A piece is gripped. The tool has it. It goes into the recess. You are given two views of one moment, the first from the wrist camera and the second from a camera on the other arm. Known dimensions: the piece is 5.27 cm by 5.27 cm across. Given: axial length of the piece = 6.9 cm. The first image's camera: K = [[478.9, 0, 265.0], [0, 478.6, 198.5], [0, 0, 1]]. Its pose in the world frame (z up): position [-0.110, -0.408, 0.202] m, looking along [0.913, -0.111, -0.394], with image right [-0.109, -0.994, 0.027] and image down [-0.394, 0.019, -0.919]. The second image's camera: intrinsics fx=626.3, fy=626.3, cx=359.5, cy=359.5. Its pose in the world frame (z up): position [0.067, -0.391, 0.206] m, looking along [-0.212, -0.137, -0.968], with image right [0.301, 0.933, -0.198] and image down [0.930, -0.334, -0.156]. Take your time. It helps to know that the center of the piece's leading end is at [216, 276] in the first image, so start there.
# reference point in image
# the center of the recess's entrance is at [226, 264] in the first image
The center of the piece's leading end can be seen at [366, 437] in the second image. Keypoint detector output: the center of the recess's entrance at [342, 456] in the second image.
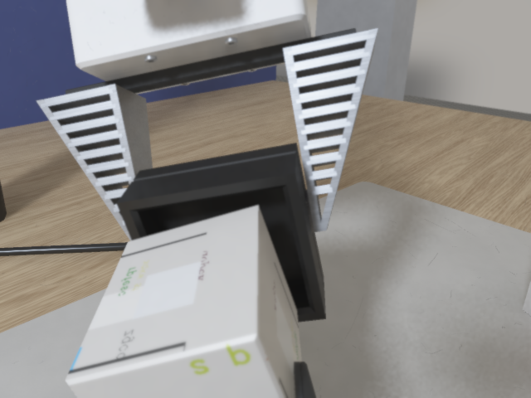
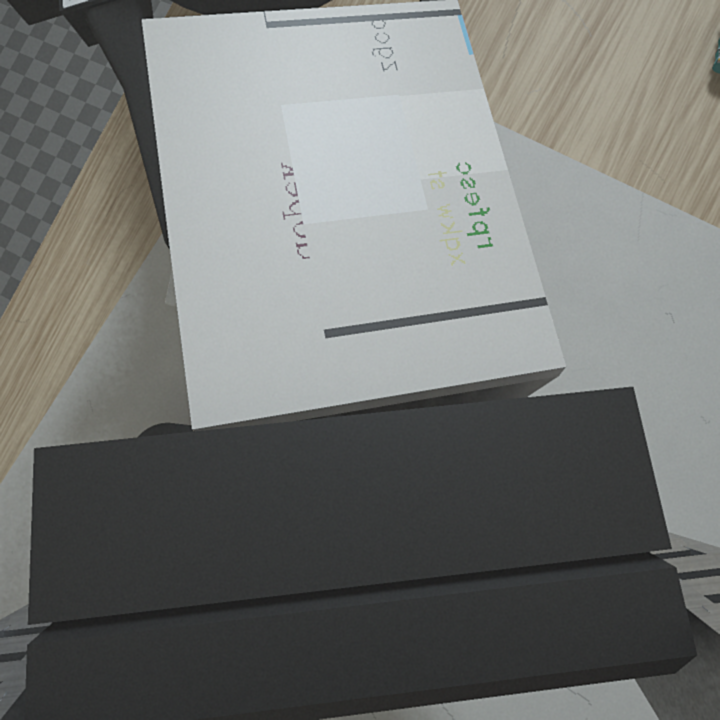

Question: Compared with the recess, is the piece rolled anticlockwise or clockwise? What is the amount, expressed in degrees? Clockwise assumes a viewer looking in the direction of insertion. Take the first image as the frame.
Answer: Anticlockwise, 5°
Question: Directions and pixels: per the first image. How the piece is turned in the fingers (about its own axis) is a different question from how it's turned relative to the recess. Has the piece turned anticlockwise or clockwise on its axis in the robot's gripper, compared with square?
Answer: Anticlockwise
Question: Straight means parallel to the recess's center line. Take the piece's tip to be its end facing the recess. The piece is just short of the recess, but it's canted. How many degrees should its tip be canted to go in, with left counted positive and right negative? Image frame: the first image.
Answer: -4°
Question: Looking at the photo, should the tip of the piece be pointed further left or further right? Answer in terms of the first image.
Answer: It should be pointed further right.
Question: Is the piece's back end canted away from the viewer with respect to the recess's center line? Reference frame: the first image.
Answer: No
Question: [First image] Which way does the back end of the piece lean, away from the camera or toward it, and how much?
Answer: Toward the camera, 2 degrees.
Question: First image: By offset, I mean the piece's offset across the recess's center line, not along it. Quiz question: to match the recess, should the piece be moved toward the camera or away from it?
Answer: Toward it
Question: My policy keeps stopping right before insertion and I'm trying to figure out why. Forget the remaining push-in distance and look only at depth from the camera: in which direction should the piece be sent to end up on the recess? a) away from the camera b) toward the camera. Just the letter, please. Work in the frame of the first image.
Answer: b
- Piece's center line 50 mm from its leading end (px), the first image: [202, 373]
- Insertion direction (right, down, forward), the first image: [0.07, -0.48, 0.88]
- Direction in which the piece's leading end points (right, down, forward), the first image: [-0.01, -0.46, 0.89]
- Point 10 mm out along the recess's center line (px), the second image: [336, 398]
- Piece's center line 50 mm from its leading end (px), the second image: [317, 190]
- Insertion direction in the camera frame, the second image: [0.11, 0.96, -0.28]
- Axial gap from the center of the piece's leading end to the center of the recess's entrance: 0.0032 m
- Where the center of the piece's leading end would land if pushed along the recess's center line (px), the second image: [368, 455]
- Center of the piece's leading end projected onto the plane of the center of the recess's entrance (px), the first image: [217, 271]
